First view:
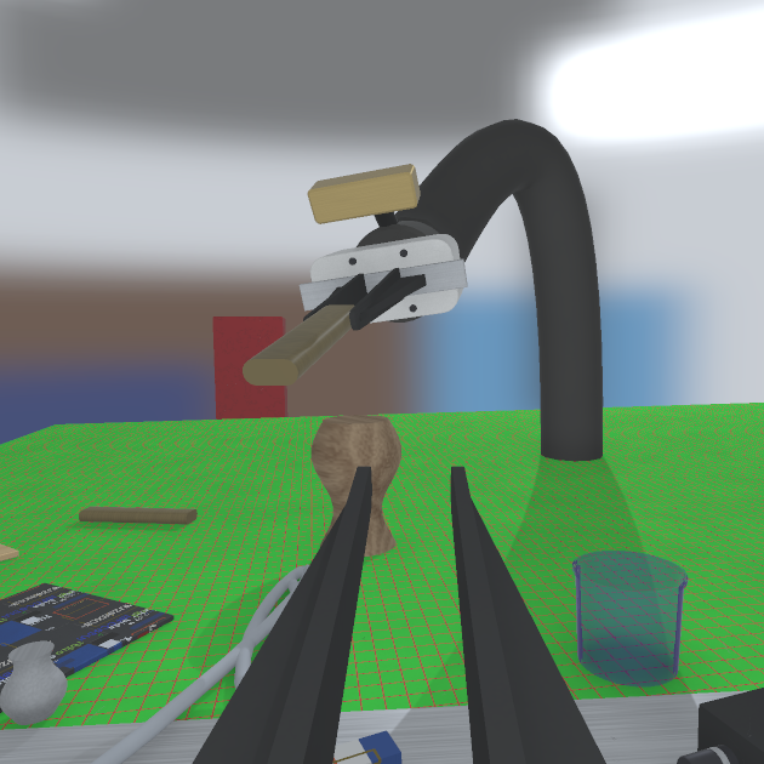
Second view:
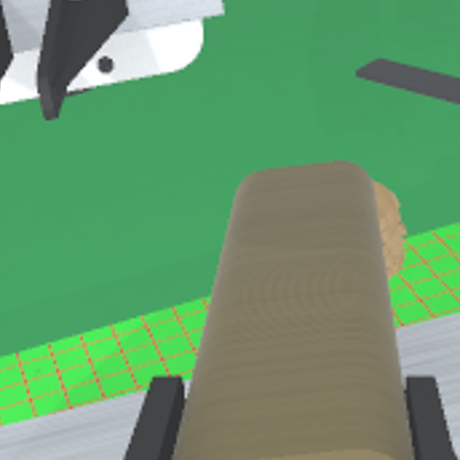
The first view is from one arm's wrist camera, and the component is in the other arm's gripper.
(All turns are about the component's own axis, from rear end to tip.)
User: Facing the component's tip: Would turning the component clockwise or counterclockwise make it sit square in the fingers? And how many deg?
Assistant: 7° counterclockwise
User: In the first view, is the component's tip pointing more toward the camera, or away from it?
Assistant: toward
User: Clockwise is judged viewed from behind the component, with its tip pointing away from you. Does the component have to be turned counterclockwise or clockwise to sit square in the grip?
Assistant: clockwise
